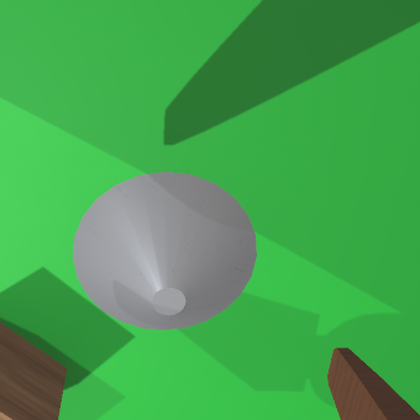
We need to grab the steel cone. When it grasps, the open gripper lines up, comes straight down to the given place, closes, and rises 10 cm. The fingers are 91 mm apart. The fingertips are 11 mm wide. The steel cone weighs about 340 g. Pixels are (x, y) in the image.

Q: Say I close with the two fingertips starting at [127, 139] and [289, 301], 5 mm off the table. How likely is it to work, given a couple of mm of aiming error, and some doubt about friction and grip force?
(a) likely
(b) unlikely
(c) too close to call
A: b
